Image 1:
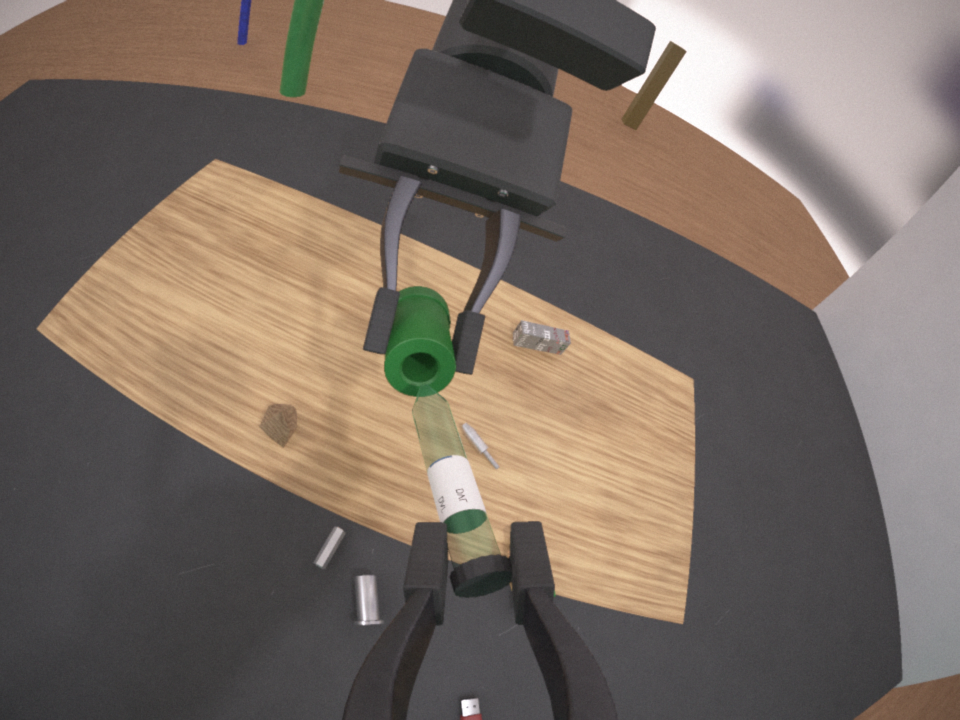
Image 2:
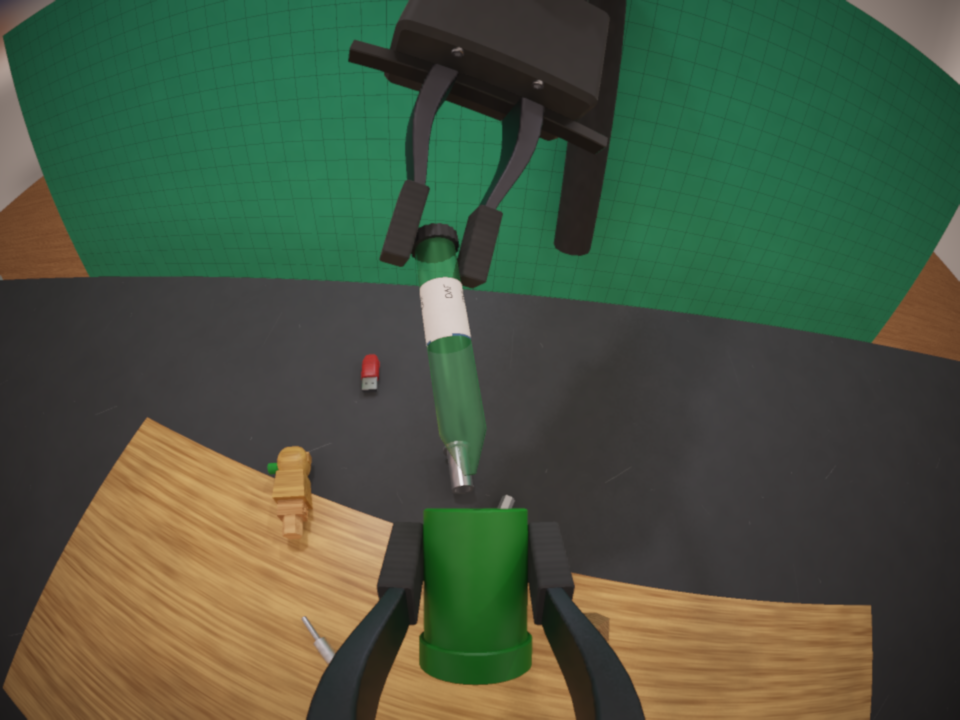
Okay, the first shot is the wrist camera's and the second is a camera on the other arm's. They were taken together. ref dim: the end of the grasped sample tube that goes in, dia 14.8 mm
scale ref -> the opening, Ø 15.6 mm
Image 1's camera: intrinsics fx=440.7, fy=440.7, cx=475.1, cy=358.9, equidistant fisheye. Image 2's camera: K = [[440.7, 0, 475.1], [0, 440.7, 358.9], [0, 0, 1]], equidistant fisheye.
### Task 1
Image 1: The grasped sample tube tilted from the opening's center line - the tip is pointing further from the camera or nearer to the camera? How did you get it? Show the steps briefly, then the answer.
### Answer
Tip at (424, 387)
50 mm back along its center line: (453, 485)
If it were straight, that would be at (431, 479)
The difference has a component of 9.2 px further from the camera
At about 1.95 px/mm, that's 9.2 / 1.95 = 4.7 mm
Its tail end leans asin(4.7 / 50) = 5° that way, so its tip points nearer to the camera
Answer: Nearer

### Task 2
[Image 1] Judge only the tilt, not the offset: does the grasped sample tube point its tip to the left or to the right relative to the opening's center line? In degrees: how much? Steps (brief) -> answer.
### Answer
Tip at (424, 387)
50 mm back along its center line: (453, 485)
If it were straight, that would be at (431, 479)
The difference has a component of 21.2 px to the right
At about 3.04 px/mm, that's 21.2 / 3.04 = 7.0 mm
Its tail end leans asin(7.0 / 50) = 8° that way, so its tip points to the left
Answer: Left, 8°

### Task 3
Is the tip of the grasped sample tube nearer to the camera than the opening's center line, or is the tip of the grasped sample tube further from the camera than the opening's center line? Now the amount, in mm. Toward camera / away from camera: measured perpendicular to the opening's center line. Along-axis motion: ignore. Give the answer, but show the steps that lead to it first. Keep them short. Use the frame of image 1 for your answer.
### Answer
Image 1: tip at (424, 387), opening at (420, 369)
Image 2: tip at (470, 474), opening at (475, 509)
Let g be the gap along the axis, d the offset away from image 1's camera, and s the offset to the right in image 1
s ≈ 1.3 mm
In image 1 it looks 7.3 mm out along the axis: 0.57 g + 0.82 d = 7.3
In image 2 it looks 10.7 mm out along the axis: 1.0 g + 0.02 d - 0.01 s = 10.7
Solving: g = 10.7 mm, d = 1.5 mm
Answer: Further, 1.5 mm

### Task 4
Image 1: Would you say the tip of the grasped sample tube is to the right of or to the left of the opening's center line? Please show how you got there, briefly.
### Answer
Tip at (424, 387), opening at (420, 369)
Gap along the axis ≈ 10.7 mm
Pushed straight in, it lands at (423, 372)
Its miss has a component of 2.9 px to the right
Scale that way ≈ 2.33 px/mm
Offset = 2.9 / 2.33 = 1.2 mm
Answer: Right
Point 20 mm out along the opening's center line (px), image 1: (421, 398)
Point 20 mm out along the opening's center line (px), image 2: (475, 444)
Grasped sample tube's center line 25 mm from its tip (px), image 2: (457, 396)
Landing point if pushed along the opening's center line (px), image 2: (469, 509)

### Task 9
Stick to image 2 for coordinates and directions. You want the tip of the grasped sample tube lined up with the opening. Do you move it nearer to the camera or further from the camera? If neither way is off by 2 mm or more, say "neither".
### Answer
neither

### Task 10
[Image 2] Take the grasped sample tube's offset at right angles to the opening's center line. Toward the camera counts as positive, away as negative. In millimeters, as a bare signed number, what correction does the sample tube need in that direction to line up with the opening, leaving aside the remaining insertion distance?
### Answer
1.0
